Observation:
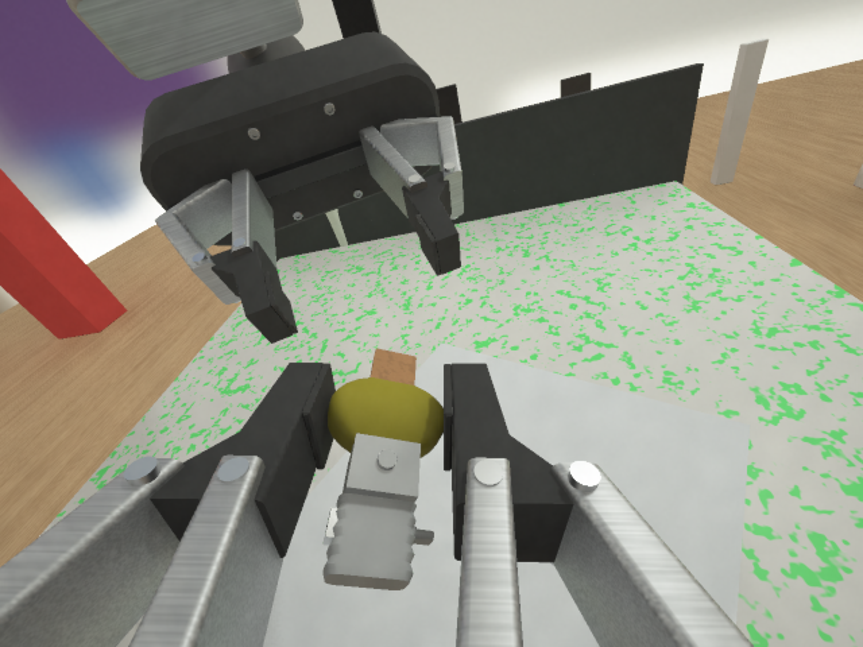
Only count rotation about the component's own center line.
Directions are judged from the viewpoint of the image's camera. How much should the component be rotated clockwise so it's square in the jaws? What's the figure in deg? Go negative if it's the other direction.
-17

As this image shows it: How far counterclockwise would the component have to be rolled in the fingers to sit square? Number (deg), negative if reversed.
+17
